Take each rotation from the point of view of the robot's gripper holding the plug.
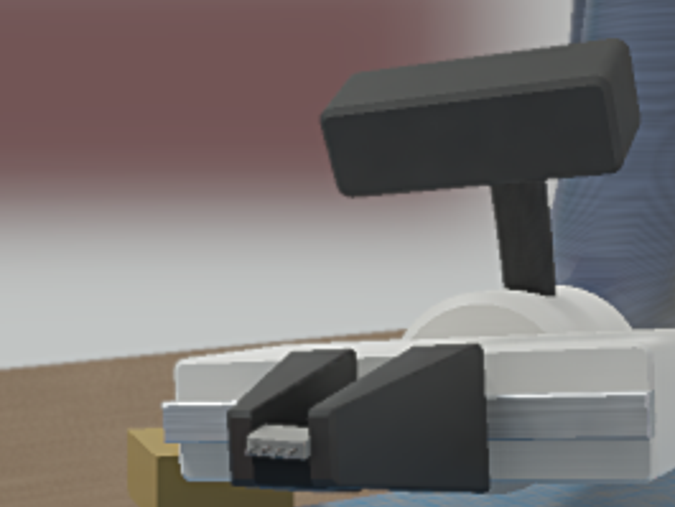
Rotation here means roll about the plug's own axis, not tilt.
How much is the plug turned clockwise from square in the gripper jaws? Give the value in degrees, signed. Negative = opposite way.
-7
